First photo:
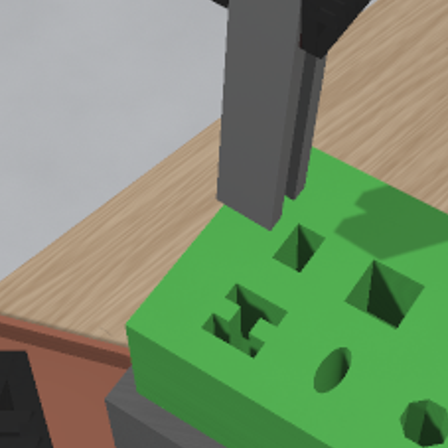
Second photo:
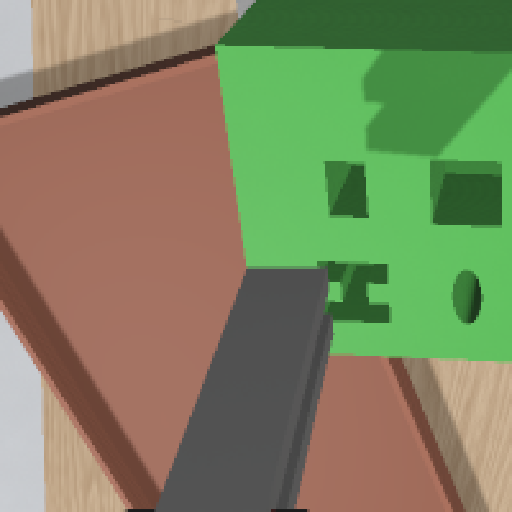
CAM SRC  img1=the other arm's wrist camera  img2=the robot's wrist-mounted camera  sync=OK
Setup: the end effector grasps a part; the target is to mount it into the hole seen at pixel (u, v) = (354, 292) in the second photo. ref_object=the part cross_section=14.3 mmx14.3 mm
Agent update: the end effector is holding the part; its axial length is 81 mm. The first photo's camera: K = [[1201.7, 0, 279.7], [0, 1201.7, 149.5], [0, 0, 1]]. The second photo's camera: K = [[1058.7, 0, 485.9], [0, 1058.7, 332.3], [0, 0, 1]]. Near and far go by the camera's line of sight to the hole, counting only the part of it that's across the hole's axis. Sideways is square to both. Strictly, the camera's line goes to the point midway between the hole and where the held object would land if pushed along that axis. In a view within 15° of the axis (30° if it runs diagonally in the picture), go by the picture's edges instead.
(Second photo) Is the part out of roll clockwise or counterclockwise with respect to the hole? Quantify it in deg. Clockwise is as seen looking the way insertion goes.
0°

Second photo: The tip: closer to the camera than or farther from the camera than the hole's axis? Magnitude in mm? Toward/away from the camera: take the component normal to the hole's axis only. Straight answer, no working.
11.8 mm closer

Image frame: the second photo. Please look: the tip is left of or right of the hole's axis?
Left

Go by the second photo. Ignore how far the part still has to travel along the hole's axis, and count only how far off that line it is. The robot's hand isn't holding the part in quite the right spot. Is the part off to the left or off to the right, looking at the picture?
It's off to the left.

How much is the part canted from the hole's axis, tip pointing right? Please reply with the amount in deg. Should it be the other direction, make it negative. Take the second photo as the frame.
-4
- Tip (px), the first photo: [260, 193]
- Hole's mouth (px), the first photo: [244, 319]
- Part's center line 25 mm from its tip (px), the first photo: [268, 126]
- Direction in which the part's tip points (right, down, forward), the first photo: [-0.08, 0.58, 0.81]
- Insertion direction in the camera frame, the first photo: [-0.01, 0.62, 0.78]
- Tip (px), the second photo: [291, 301]
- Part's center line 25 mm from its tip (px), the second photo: [267, 381]
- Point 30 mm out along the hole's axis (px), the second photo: [325, 374]
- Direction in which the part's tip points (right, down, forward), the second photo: [0.00, -0.55, 0.84]
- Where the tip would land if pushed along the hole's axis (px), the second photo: [323, 228]
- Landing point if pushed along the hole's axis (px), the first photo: [260, 263]

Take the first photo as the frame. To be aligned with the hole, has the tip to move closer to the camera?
Yes

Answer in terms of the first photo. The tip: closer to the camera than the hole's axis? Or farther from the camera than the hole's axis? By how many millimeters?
15.5 mm farther
